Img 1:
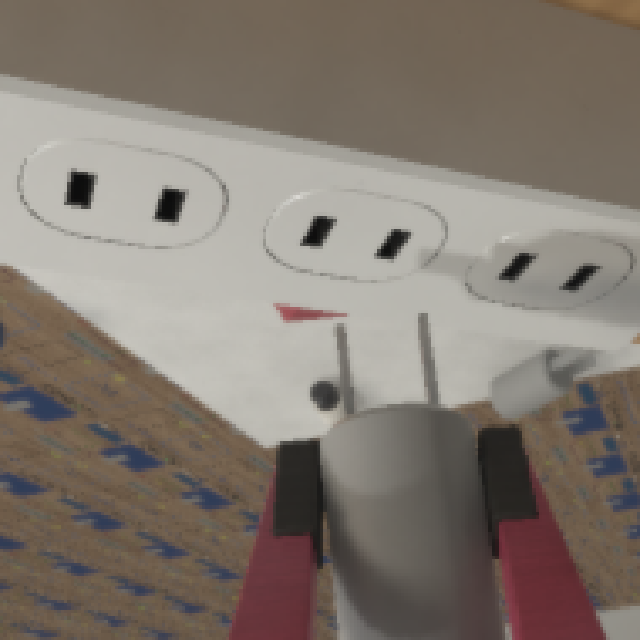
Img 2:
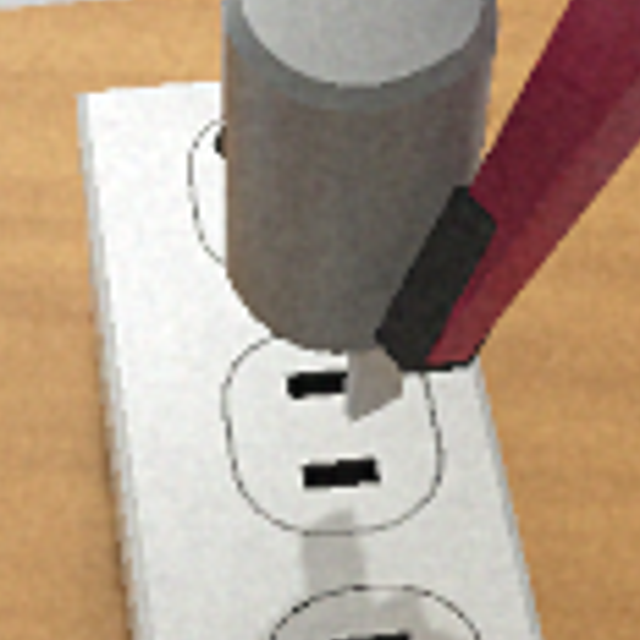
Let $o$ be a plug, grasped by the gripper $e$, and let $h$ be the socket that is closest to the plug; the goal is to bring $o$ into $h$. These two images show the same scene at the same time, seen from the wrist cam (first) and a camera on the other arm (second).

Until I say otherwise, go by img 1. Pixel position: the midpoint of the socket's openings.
[356, 238]
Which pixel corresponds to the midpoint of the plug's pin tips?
[381, 327]
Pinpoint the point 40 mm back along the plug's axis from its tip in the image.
[414, 575]
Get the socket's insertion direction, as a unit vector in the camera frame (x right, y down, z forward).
[-0.08, -0.94, 0.32]
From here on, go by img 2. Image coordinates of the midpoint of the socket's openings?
[332, 427]
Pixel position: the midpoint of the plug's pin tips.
[340, 364]
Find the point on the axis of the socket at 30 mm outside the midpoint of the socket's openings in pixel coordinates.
[339, 255]
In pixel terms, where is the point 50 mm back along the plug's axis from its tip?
[358, 52]
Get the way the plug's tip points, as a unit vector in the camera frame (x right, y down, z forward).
[-0.05, 0.51, 0.86]
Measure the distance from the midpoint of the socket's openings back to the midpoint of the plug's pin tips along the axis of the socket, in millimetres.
16 mm
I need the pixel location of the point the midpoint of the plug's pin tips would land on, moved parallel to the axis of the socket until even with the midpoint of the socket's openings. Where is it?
[336, 450]
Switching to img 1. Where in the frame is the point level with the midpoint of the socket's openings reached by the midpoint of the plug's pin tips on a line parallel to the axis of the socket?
[374, 241]
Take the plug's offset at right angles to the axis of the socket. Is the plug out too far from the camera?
Yes
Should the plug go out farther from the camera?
No
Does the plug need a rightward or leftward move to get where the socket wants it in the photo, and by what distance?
Leftward, 3 mm
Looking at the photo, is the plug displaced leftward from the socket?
No
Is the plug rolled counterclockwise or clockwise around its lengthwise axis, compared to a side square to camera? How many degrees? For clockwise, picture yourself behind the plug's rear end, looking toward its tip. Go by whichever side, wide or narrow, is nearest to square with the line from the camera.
clockwise, 1 degree
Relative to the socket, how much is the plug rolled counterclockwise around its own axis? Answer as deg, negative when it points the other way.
+24
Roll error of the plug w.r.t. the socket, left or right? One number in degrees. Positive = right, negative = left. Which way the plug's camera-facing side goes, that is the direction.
-24
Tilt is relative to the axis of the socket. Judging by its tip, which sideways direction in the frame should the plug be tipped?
Right
